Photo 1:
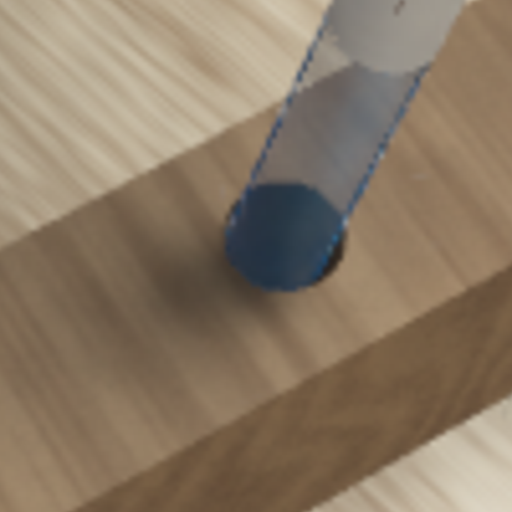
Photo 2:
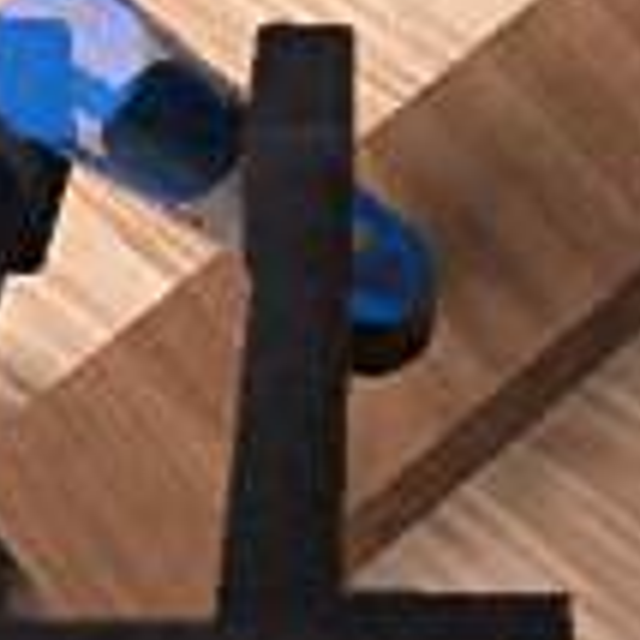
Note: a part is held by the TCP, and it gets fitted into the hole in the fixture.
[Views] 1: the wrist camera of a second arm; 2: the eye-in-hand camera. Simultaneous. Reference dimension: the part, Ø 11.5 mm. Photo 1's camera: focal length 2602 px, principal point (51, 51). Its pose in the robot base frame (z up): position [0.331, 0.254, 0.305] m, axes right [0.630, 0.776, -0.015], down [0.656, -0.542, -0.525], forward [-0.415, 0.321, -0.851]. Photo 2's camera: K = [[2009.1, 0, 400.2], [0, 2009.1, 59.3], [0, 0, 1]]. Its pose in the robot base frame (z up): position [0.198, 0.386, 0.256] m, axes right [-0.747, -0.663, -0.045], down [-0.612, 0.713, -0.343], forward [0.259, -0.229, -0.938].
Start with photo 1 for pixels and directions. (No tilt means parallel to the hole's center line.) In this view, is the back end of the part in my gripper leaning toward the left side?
No

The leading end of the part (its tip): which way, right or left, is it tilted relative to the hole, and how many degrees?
Left, 10.4°

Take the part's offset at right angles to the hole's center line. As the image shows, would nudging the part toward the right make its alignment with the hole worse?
No

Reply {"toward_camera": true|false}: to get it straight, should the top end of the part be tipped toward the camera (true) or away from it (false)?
{"toward_camera": true}

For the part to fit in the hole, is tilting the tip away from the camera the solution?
Yes

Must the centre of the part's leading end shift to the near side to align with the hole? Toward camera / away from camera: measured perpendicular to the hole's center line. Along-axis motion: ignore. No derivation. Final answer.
No
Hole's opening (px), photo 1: (284, 235)
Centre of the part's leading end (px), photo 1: (272, 252)
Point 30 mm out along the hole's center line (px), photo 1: (302, 99)
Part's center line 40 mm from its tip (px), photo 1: (371, 51)
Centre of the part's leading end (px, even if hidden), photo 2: (381, 272)
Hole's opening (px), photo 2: (372, 312)
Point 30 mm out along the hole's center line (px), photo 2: (353, 240)
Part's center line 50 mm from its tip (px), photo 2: (241, 177)
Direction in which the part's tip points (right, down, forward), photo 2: [0.22, 0.26, 0.94]
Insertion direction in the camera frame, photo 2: [0.05, 0.34, 0.94]
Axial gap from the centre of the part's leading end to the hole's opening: 2.7 mm
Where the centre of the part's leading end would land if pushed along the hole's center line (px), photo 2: (382, 278)
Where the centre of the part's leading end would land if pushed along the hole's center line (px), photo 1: (271, 262)
